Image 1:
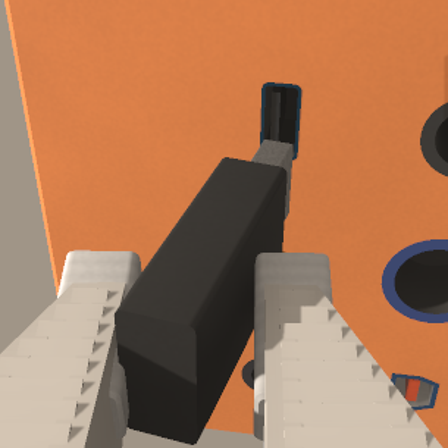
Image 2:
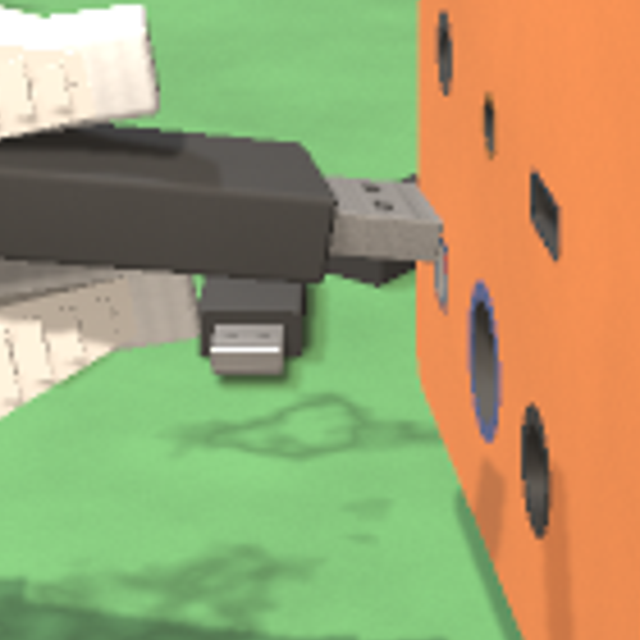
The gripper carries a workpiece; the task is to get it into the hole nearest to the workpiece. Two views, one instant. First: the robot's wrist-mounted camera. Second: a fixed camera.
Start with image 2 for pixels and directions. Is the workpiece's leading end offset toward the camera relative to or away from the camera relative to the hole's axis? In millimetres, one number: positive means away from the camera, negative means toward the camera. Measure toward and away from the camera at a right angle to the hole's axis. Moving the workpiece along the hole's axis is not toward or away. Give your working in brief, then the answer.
Image 2: leading end at (426, 222), hole at (545, 214)
Image 1: leading end at (277, 177), hole at (280, 122)
Let g be the gap along the axis, d the offset away from image 2's camera, and s the offset downward in image 2
s ≈ 0.2 mm
In image 2 it looks 12.2 mm out along the axis: 0.98 g + 0.21 d = 12.2
In image 1 it looks 7.9 mm out along the axis: 0.52 g + 0.75 d - 0.42 s = 7.9
Solving: g = 11.9 mm, d = 2.4 mm
=> +2.4
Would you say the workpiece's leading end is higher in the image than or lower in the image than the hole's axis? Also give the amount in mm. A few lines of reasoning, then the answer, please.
Leading end at (426, 222), hole at (545, 214)
Gap along the axis ≈ 12.0 mm
Pushed straight in, it lands at (540, 217)
Its miss has a component of 2.0 px down in the image
Scale that way ≈ 9.72 px/mm
Offset = 2.0 / 9.72 = 0.2 mm
=> lower, 0.2 mm
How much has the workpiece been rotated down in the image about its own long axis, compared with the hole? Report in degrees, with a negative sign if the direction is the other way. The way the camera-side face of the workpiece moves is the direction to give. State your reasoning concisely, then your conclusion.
Across its leading end, its midline runs from (423, 243) to (430, 202)
Matched to the hole, that would run from (423, 243) to (430, 202)
So it's rolled about 0°
=> 0
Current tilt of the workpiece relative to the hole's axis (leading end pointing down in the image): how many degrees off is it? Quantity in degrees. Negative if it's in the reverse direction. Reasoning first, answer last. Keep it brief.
Leading end at (426, 222)
30 mm back along its center line: (138, 197)
If it were straight, that would be at (134, 237)
The difference has a component of 39.5 px up in the image
At about 10.03 px/mm, that's 39.5 / 10.03 = 3.9 mm
Its rear end leans asin(3.9 / 30) = 7° that way, so its leading end points down in the image
=> +7
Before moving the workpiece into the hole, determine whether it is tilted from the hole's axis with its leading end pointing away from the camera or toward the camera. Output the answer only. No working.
away
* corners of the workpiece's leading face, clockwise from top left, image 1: (264, 138), (293, 143), (289, 213), (261, 208)
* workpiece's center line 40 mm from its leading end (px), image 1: (181, 340)
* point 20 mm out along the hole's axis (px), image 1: (263, 195)
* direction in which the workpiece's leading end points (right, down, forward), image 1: [0.31, -0.60, 0.74]
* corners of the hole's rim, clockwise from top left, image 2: (533, 171), (559, 212), (557, 260), (531, 216)
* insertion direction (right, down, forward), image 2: [0.99, -0.07, 0.15]
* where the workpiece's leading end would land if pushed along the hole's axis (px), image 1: (285, 135)
